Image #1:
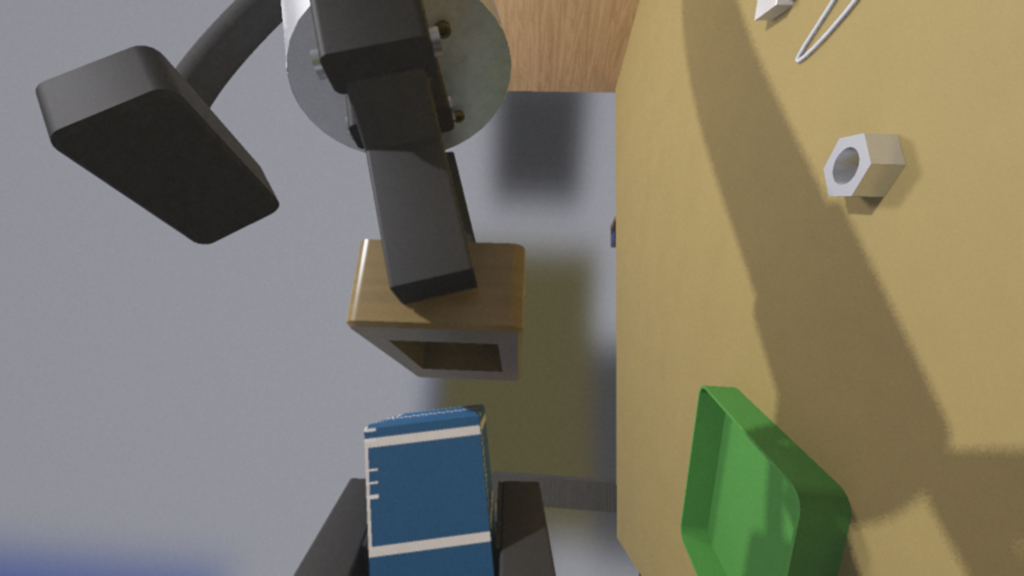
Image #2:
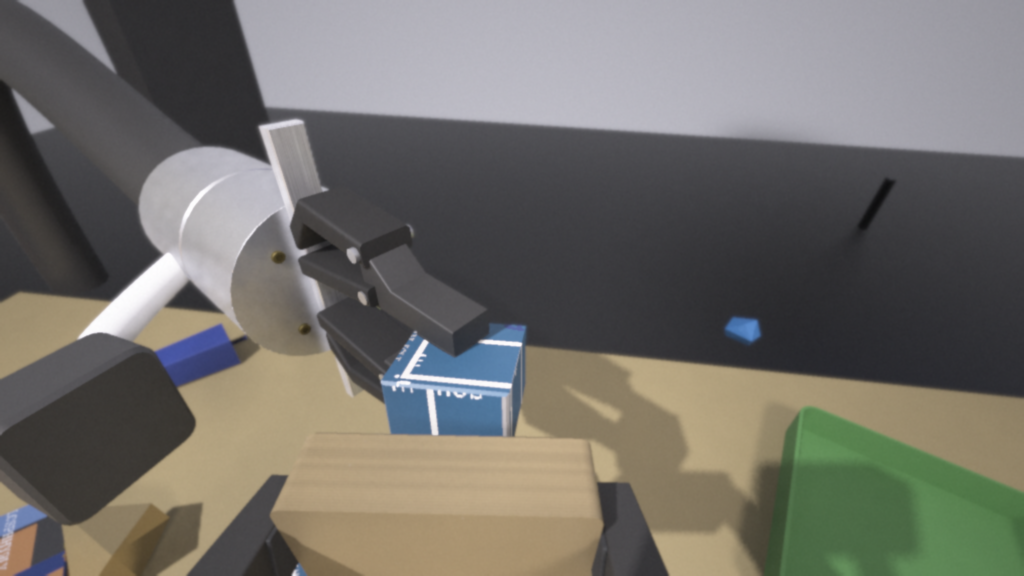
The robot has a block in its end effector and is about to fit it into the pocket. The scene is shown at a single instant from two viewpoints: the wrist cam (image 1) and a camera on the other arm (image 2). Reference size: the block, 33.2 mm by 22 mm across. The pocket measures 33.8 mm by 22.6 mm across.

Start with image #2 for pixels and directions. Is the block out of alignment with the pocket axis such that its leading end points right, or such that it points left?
left
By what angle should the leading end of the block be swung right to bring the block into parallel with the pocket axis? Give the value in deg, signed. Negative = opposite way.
10
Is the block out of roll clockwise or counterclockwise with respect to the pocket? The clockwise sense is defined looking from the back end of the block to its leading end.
clockwise
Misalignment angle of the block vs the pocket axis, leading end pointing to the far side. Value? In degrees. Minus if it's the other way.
-7
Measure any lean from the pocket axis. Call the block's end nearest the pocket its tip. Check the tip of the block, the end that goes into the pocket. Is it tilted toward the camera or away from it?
Toward the camera
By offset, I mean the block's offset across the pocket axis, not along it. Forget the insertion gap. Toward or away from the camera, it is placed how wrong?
Too much toward the camera
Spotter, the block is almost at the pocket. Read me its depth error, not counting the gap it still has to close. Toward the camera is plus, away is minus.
+3 mm
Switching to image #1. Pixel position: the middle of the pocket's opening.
x=454, y=358
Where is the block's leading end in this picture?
x=434, y=412
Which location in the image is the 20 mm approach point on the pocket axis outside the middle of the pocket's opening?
x=446, y=446
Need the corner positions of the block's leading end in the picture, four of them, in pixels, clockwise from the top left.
x=368, y=424, x=404, y=413, x=481, y=403, x=474, y=411
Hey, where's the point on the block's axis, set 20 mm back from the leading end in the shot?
x=441, y=505
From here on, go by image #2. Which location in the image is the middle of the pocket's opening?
x=440, y=476
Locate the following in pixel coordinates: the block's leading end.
x=446, y=422
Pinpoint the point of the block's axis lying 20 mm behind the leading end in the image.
x=465, y=374
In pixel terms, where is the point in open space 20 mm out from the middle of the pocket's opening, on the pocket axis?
x=451, y=408
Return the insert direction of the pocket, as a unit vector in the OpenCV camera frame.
[-0.02, 0.58, -0.82]
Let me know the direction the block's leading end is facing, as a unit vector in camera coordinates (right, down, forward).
[-0.16, 0.44, -0.88]
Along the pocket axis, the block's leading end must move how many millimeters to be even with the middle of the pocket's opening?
13 mm
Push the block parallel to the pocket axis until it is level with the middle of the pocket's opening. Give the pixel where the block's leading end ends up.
x=438, y=467
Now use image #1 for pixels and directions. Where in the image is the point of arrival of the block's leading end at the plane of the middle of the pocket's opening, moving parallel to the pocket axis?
x=439, y=357
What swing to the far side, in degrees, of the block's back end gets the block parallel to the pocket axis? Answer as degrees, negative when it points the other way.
-7
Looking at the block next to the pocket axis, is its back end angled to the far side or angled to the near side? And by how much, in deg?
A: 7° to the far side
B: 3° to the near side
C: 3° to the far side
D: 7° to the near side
A
